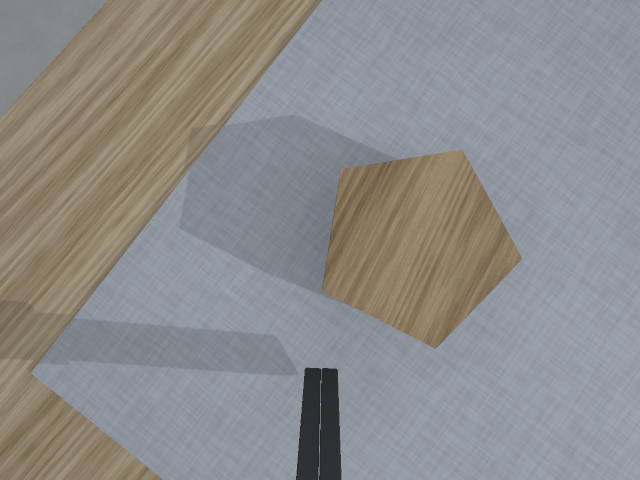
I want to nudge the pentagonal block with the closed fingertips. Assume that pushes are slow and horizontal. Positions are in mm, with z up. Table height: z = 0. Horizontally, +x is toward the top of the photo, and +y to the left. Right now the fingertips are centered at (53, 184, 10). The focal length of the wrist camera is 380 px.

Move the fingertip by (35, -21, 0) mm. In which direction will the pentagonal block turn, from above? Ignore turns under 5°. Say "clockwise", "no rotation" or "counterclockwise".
no rotation
